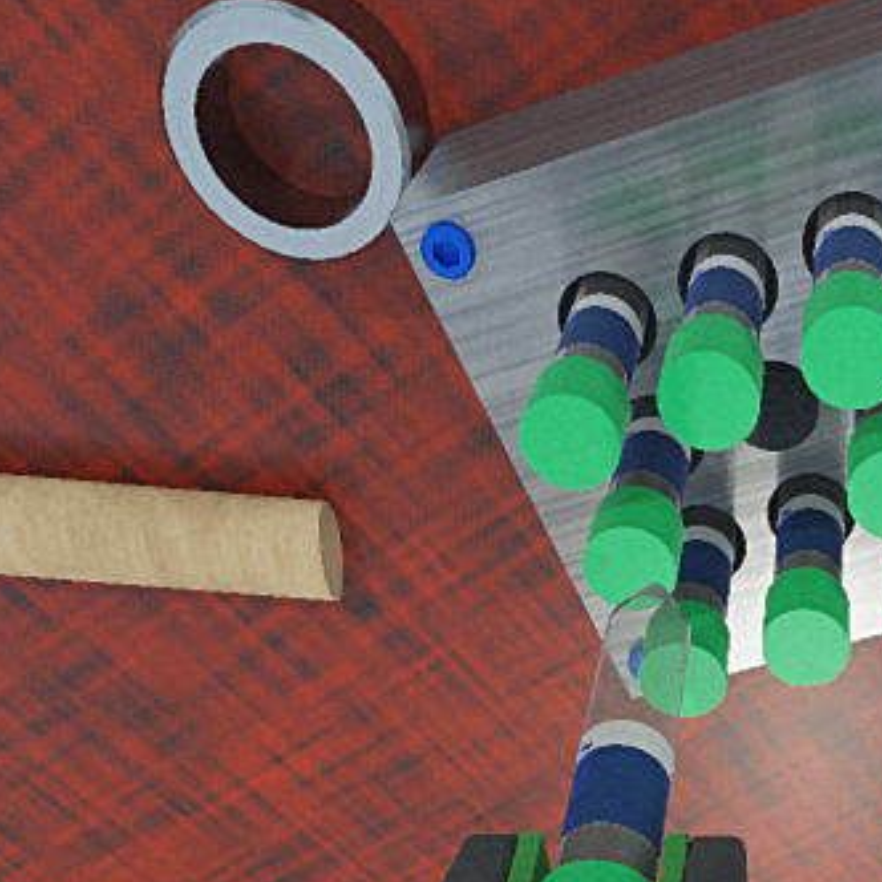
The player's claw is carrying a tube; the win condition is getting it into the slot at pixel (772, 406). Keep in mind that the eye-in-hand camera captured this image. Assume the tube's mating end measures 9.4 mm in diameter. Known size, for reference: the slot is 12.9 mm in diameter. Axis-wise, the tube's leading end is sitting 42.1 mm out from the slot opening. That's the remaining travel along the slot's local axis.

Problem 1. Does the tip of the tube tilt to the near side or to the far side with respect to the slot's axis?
Near side
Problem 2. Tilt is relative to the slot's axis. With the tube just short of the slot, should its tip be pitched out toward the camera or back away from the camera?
Back away from the camera
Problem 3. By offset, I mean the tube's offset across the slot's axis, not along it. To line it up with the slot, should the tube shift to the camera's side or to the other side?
the camera's side
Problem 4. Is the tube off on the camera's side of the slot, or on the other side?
the other side
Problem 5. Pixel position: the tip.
(656, 590)
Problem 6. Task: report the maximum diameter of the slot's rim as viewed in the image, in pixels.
96 px
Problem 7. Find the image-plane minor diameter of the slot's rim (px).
90 px
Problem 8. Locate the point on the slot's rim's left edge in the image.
(725, 397)
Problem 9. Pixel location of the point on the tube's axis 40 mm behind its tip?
(615, 819)
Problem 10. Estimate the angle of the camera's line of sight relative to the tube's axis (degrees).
33 degrees
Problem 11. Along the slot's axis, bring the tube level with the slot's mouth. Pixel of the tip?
(686, 428)
